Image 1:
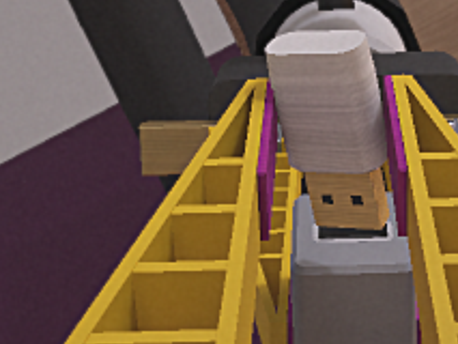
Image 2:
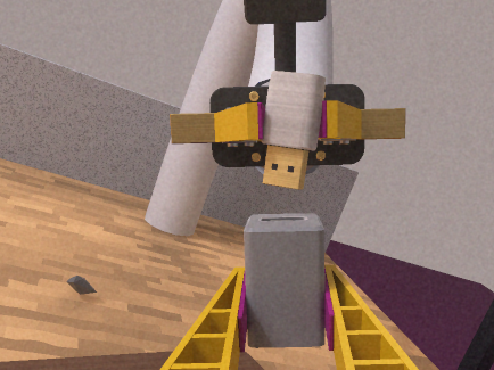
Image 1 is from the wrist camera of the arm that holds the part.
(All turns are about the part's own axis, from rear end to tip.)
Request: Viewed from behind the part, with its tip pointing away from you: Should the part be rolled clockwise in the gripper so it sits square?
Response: no
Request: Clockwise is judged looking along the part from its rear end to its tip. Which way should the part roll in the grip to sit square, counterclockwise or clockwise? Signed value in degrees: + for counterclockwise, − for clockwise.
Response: 22
